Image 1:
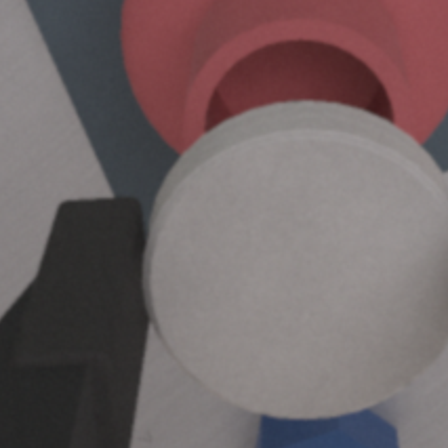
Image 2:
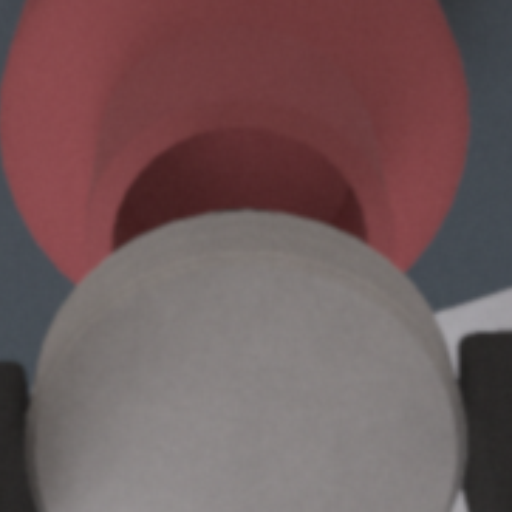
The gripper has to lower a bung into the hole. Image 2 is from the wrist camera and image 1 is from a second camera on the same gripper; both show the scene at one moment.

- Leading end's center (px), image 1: (301, 182)
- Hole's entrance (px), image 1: (299, 129)
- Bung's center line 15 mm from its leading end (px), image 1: (304, 231)
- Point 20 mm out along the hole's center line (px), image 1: (302, 186)
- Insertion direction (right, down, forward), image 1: [-0.04, -0.38, 0.92]
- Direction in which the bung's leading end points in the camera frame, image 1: [-0.05, -0.37, 0.93]
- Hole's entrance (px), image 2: (240, 249)
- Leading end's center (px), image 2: (243, 319)
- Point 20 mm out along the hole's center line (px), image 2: (243, 324)
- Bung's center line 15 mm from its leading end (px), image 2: (245, 386)
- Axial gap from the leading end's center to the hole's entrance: 18.8 mm
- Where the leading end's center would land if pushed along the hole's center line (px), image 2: (240, 249)
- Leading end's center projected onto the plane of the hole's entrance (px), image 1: (299, 129)

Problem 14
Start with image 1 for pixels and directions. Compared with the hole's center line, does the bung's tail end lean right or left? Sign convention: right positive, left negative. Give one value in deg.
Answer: 0

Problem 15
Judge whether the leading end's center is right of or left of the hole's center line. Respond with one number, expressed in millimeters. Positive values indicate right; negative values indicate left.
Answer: 0.0

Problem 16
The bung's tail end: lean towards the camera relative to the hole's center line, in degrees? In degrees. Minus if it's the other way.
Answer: 1
